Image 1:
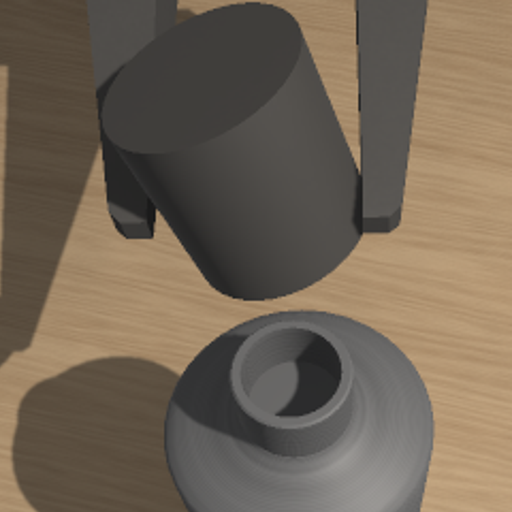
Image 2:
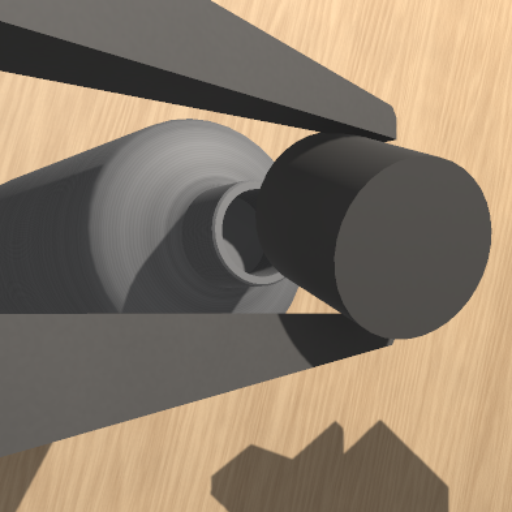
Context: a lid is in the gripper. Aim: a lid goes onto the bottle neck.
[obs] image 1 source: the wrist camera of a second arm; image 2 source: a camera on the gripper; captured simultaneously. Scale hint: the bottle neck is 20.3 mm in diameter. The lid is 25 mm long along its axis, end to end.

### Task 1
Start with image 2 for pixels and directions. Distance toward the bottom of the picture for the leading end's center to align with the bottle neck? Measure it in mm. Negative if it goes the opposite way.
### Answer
2.0

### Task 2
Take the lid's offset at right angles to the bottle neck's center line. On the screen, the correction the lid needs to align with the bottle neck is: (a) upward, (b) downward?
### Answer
(b) downward

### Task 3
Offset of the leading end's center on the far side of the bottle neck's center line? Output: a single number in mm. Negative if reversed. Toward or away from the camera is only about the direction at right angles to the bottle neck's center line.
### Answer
-5.8

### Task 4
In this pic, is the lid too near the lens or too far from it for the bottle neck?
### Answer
Too near

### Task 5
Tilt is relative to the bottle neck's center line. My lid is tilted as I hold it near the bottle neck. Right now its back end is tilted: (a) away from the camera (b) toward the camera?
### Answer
b

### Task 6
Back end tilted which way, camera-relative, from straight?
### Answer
Toward the camera.

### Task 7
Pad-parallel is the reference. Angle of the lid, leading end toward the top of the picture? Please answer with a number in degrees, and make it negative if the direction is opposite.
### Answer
18

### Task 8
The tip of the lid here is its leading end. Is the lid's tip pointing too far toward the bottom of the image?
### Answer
No

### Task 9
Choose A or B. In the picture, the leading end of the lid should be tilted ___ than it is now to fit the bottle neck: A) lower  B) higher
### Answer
A
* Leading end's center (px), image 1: (282, 229)
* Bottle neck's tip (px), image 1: (291, 371)
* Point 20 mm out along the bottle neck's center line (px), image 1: (281, 303)
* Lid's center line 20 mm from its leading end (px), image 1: (218, 110)
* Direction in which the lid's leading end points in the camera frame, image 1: [0.33, 0.51, 0.80]
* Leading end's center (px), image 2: (329, 211)
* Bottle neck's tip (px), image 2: (261, 232)
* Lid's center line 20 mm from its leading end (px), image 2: (397, 241)
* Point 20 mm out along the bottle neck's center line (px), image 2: (325, 224)
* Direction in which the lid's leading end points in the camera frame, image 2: [-0.56, -0.31, 0.77]
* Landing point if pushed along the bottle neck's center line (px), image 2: (233, 226)
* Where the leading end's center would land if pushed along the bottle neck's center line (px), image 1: (296, 339)

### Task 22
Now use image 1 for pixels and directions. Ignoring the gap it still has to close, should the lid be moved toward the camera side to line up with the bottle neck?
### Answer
Yes

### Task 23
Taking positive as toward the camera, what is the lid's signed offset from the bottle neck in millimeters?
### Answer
-5.9 mm

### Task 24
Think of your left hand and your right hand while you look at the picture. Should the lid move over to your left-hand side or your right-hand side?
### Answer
It should move over to the left-hand side.

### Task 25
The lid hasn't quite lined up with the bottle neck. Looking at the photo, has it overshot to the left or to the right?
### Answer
It has overshot to the right.
